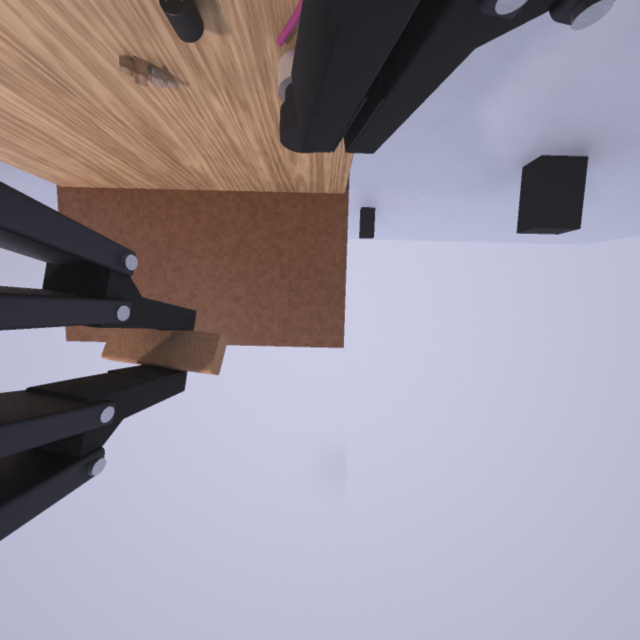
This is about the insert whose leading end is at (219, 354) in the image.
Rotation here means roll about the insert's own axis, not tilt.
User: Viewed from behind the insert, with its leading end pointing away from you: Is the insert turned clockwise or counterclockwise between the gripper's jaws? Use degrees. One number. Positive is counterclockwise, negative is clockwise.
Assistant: 17
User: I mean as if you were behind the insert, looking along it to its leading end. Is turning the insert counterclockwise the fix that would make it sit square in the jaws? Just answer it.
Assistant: no
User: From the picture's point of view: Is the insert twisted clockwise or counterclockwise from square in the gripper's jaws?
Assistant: clockwise
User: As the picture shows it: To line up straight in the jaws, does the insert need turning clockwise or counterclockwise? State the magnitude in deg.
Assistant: counterclockwise, 17°
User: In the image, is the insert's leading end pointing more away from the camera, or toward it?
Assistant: toward
